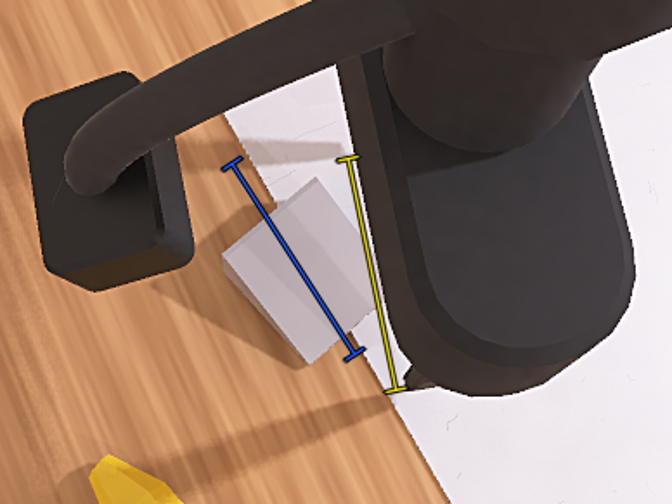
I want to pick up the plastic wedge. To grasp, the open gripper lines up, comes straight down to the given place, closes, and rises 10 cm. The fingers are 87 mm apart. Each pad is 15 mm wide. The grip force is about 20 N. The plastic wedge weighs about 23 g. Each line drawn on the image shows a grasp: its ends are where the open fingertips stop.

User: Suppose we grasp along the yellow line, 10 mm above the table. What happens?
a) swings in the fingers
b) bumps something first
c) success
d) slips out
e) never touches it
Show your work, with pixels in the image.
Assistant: Open fingertips: [348, 158] and [396, 390]
Way in: clear.
The fingers overlap it by 6 mm from their tips.
They meet a corner or a slope.
That's too steep for friction to hold.
Answer: d
